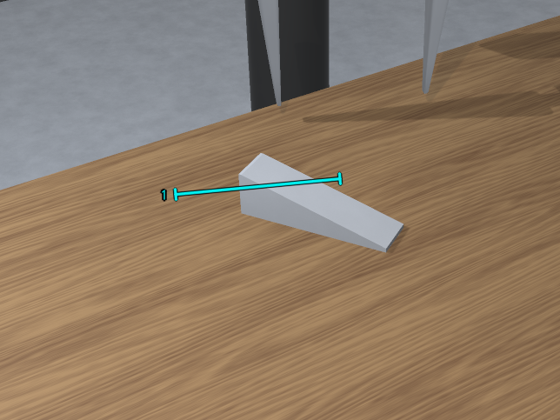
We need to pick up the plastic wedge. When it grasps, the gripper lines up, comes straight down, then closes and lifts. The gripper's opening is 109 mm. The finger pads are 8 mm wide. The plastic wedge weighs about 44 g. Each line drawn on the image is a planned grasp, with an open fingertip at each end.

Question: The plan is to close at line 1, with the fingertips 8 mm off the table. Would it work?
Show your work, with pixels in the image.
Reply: Open fingertips: (175, 194) and (340, 178)
Way in: clear.
The fingers overlap it by 22 mm from their tips.
They meet a corner or a slope.
That's too steep for friction to hold.
Answer: No.
